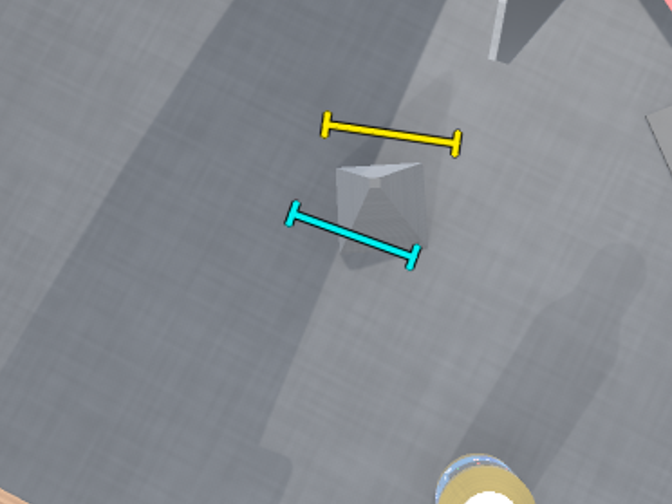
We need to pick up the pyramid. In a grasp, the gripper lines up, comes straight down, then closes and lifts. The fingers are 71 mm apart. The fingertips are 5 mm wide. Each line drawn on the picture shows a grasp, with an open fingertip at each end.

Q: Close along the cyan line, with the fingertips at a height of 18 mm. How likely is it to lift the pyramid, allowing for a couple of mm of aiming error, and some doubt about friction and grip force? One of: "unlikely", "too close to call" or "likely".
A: unlikely
